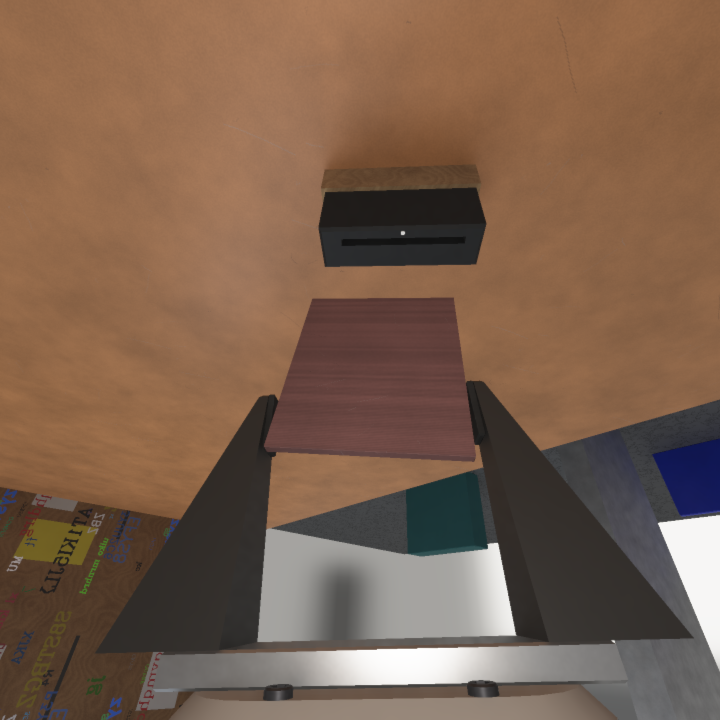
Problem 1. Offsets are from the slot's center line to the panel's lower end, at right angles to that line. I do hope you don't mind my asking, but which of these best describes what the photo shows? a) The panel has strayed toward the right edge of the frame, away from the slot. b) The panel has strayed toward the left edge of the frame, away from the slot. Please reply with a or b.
b
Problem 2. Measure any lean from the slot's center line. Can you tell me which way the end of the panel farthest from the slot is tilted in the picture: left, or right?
Left
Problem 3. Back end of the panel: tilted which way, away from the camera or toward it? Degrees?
Toward the camera, 9°
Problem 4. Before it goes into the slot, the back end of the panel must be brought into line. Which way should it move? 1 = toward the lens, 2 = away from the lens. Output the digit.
2
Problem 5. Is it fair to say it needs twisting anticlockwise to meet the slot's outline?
No
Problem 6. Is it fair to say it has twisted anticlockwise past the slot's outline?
Yes
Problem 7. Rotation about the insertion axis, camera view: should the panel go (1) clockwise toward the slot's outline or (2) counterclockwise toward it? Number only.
1
